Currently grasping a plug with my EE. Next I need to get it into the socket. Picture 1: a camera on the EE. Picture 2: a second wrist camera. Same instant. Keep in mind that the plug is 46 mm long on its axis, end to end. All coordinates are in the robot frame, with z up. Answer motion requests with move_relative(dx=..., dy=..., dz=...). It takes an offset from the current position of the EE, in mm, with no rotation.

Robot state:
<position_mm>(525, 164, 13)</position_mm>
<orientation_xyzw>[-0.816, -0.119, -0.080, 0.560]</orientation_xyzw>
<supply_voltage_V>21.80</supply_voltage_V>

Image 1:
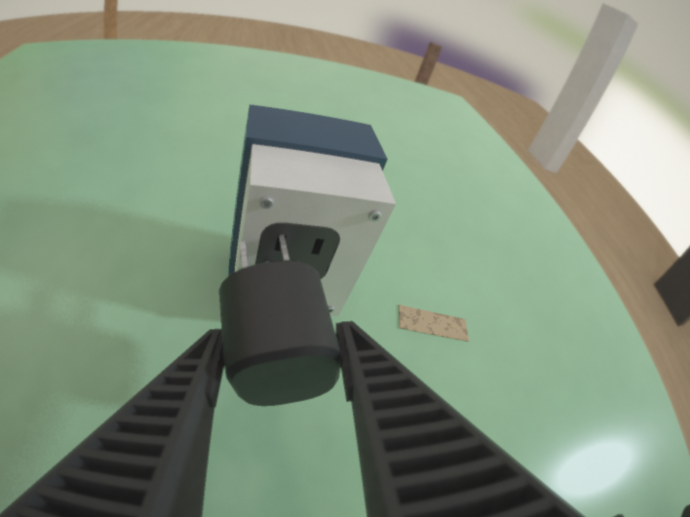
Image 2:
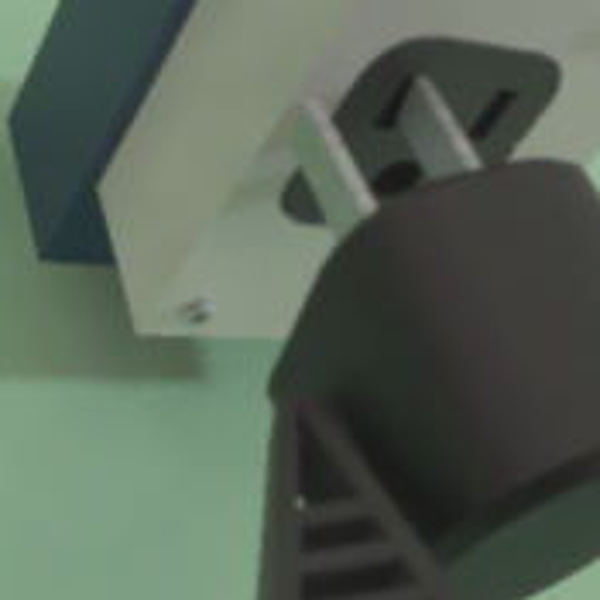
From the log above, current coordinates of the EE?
(525, 164, 13)
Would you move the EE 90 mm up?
move_relative(dx=0, dy=0, dz=90)
